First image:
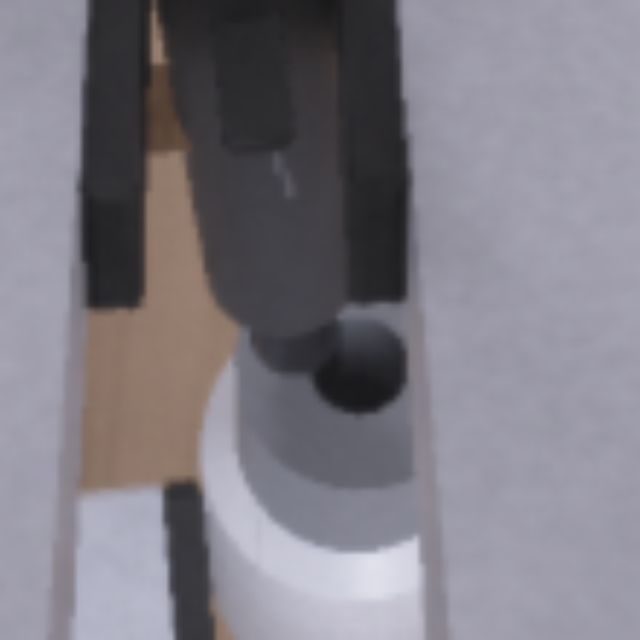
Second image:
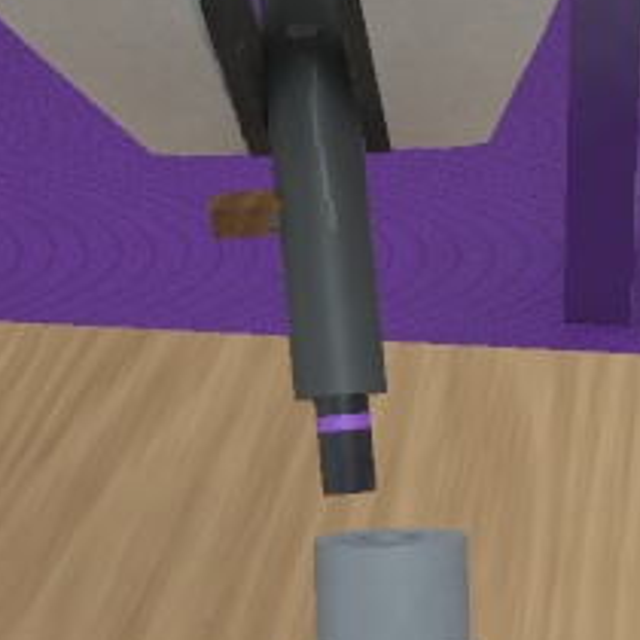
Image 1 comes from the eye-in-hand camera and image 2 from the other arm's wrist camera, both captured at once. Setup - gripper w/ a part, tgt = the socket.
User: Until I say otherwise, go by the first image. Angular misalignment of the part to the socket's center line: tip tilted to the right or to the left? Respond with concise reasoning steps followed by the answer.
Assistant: Tip at (295, 335)
20 mm back along its center line: (259, 94)
If it were straight, that would be at (299, 123)
The difference has a component of 41.6 px to the left
At about 27.14 px/mm, that's 41.6 / 27.14 = 1.5 mm
Its rear end leans asin(1.5 / 20) = 4° that way, so its tip points to the right
Answer: Right
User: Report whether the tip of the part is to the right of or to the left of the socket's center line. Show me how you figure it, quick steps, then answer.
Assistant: Tip at (295, 335), socket at (359, 364)
Gap along the axis ≈ 3.0 mm
Pushed straight in, it lands at (295, 363)
Its miss has a component of 64.1 px to the left
Scale that way ≈ 23.73 px/mm
Offset = 64.1 / 23.73 = 2.7 mm
Answer: Left
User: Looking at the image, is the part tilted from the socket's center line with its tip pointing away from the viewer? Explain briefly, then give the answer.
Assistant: Tip at (295, 335)
20 mm back along its center line: (259, 94)
If it were straight, that would be at (299, 123)
The difference has a component of 28.9 px away from the viewer
At about 25.25 px/mm, that's 28.9 / 25.25 = 1.1 mm
Its rear end leans asin(1.1 / 20) = 3° that way, so its tip points toward the viewer
Answer: No
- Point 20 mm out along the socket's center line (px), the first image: (371, 161)
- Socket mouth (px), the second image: (390, 537)
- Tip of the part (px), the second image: (350, 493)
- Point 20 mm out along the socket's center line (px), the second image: (382, 244)
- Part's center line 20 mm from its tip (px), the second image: (322, 204)
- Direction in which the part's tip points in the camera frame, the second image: [0.10, 0.99, -0.05]
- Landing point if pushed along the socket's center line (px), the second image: (351, 537)
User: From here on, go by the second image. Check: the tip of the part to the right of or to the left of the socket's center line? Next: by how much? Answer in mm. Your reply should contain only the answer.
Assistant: 2.7 mm left
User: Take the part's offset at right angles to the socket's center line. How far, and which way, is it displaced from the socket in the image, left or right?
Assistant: 2.7 mm left
